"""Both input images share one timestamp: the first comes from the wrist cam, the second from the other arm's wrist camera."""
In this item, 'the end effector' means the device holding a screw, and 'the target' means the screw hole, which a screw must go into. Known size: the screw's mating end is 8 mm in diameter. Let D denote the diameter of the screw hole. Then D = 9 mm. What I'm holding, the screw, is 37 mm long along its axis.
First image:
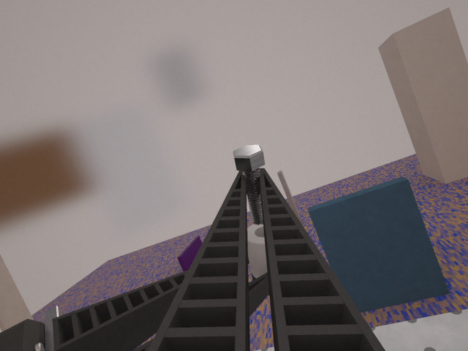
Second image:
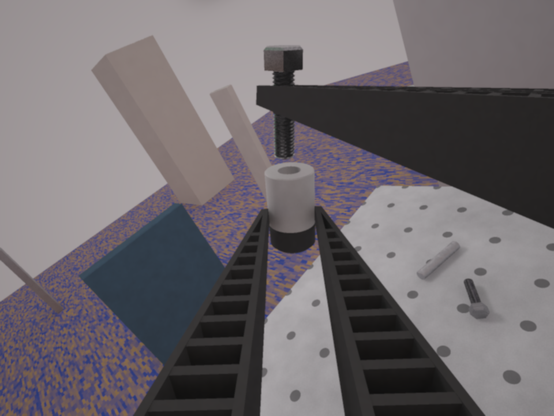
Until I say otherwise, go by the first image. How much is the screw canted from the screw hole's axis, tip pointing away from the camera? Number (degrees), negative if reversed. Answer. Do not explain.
4
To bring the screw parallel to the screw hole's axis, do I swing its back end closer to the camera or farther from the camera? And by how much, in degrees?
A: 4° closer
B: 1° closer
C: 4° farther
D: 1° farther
C
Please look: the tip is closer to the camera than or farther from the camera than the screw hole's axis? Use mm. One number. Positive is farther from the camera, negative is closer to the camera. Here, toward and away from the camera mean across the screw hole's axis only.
1.2
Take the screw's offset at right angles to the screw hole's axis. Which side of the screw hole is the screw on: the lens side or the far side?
the far side
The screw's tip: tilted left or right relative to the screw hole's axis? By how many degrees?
Right, 1°
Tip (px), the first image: (259, 220)
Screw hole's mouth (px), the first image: (263, 231)
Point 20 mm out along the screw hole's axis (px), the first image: (258, 195)
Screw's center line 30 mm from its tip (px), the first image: (250, 165)
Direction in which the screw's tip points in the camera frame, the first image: [0.19, 0.88, 0.44]
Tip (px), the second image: (284, 155)
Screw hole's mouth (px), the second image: (289, 170)
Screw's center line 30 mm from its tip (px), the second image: (283, 70)
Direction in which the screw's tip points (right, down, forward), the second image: [0.02, 0.87, 0.49]
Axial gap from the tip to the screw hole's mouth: 5.9 mm
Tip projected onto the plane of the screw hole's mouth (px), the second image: (285, 170)
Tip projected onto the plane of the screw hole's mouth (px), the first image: (261, 230)
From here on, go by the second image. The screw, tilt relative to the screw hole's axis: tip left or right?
Left
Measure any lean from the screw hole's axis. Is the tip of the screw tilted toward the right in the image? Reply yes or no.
no
